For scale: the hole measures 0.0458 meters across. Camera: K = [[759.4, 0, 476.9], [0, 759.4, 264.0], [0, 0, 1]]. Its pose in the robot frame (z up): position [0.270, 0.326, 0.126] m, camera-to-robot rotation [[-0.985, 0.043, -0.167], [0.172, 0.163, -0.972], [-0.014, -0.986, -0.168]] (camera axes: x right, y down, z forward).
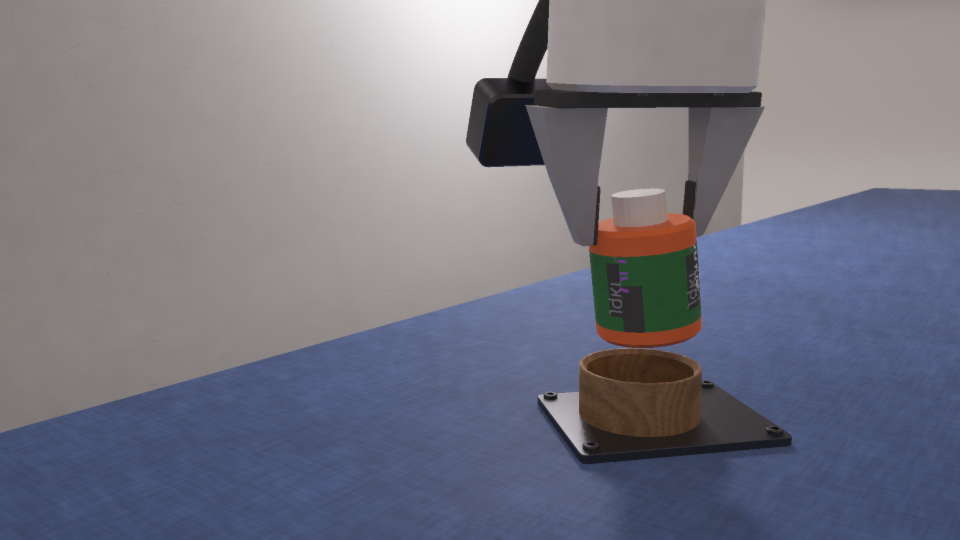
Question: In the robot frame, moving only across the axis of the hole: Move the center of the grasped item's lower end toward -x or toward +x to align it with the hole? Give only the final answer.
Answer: +x
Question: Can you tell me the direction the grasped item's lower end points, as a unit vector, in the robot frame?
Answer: [-0.11, -0.02, -0.99]
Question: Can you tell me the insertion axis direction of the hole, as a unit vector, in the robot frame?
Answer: [0.00, 0.00, -1.00]
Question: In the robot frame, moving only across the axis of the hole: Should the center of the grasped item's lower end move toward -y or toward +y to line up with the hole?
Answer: -y
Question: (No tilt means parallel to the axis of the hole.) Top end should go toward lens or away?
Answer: away
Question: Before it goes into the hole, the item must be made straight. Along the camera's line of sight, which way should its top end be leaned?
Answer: Away from the camera
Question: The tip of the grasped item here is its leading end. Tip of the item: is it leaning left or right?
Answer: Right.
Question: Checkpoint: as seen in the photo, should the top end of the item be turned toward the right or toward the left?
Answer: right
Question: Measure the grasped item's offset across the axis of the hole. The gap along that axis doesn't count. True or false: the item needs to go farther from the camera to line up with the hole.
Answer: True
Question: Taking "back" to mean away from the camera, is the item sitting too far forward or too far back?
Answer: too far forward
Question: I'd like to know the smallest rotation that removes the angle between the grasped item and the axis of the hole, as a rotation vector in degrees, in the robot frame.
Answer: [1, -6, 0]
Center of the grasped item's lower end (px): (648, 332)
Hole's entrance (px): (639, 364)
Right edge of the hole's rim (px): (694, 367)
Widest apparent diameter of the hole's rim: 107 px
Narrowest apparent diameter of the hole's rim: 31 px
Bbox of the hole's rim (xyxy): [586, 349, 694, 381]
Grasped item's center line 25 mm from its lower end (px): (644, 275)
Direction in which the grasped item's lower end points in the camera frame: [0.12, 0.97, 0.21]
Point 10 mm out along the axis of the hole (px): (640, 342)
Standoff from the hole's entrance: 16.2 mm
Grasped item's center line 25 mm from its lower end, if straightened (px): (650, 274)
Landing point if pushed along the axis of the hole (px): (647, 369)
